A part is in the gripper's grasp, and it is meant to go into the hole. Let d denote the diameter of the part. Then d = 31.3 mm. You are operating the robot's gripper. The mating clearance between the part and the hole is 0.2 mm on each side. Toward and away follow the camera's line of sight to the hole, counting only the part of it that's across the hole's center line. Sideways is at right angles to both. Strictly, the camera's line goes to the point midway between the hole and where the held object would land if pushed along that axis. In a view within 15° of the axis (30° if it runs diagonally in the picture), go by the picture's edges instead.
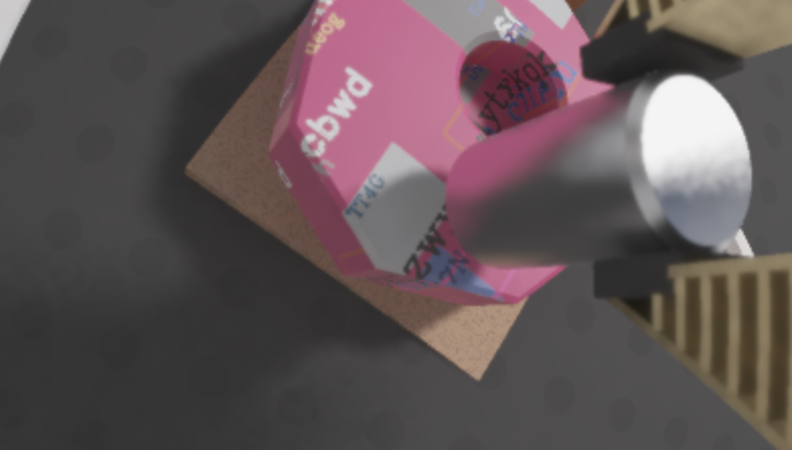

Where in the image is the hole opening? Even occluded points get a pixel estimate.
x=514, y=90
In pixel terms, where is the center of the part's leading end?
x=499, y=204
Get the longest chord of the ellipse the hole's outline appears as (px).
117
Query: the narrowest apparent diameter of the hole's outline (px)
91
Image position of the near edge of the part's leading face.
x=455, y=227
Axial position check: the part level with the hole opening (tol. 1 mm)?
No
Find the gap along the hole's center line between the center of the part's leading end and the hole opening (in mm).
12.3
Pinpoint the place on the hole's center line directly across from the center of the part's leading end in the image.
x=538, y=76
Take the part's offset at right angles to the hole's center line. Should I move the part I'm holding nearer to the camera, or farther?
I should move it farther.
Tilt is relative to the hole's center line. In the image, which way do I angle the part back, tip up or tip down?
Tip down
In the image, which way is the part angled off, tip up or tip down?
Tip up
